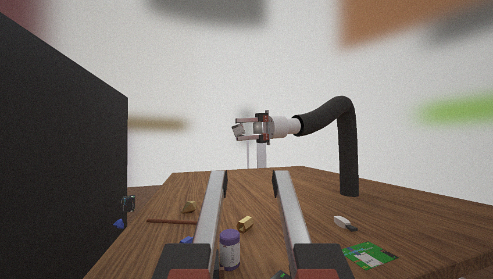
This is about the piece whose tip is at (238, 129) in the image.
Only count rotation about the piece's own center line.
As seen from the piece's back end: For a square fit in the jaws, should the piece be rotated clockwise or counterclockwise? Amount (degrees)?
18.0° counterclockwise
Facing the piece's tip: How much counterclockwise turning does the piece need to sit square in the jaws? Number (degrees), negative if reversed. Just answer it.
-18.0
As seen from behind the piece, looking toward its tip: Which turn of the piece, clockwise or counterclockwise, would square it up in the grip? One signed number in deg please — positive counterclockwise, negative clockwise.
18.0
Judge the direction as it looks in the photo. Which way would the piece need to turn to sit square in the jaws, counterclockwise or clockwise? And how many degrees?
18.0° clockwise
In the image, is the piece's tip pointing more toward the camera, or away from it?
toward
